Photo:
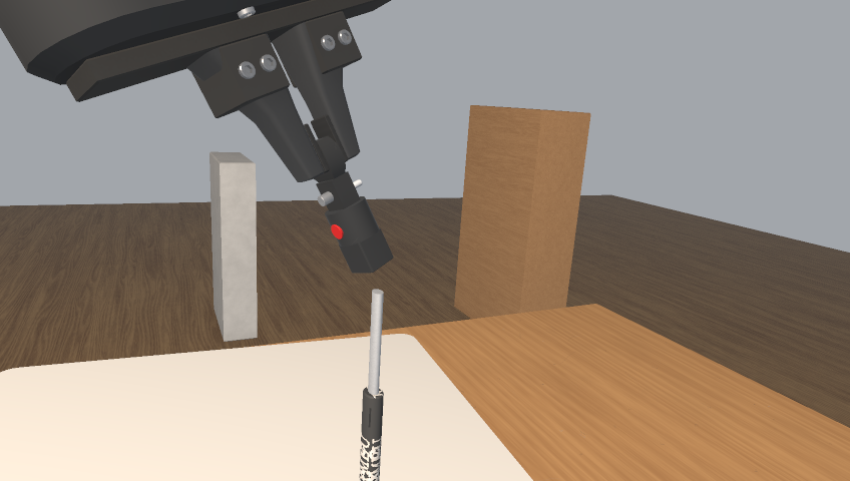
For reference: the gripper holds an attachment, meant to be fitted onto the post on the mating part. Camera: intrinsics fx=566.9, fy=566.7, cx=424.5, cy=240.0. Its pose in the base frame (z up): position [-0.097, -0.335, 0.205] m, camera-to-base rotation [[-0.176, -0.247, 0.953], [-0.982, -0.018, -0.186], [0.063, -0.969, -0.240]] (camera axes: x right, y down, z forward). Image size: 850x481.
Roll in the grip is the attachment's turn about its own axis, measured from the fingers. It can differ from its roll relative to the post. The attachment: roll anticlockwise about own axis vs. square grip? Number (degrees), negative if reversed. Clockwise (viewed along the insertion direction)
-3
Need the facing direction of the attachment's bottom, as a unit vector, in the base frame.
[-0.02, -0.44, -0.90]
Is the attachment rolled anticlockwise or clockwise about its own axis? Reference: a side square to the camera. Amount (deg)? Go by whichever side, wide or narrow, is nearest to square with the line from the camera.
Anticlockwise, 32°
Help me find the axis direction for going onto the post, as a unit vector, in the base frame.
[0.00, 0.00, -1.00]
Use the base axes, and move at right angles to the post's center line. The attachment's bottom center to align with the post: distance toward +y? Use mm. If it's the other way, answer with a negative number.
-2.4
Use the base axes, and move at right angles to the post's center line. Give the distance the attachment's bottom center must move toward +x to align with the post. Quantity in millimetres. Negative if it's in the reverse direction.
0.6
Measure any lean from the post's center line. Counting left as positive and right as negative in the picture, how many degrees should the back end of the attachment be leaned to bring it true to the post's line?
-26°
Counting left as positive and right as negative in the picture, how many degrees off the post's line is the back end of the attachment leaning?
26°
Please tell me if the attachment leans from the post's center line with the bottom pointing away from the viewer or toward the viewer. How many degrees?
Away, 2°
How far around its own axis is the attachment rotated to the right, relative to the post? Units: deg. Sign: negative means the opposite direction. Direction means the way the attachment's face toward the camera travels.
18
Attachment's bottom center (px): (372, 265)
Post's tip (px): (377, 291)
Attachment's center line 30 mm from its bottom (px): (338, 193)
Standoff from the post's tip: 10.5 mm
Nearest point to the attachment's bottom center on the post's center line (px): (379, 265)
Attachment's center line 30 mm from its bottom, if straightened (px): (376, 186)
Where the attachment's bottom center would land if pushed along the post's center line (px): (371, 292)
